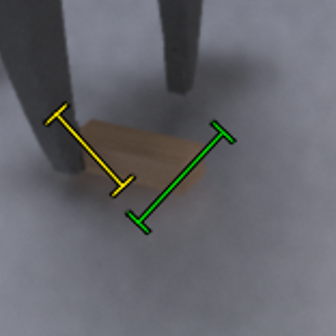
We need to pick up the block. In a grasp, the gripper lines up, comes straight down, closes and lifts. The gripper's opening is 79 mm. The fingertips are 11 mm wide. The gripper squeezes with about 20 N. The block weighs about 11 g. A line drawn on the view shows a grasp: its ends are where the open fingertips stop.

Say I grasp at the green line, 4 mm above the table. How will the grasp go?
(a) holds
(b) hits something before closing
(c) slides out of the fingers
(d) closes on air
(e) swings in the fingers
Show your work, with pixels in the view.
Open fingertips: (138, 222) and (223, 132)
Way in: clear.
The fingers overlap it by 11 mm from their tips.
Width at the pads: 20 mm
Once gripped, the pads press on it head-on.
Weight: about 11 g
Center of mass: (135, 155), 26 mm horizontally from the middle of where it's gripped
The pads can hold that.
Answer: a
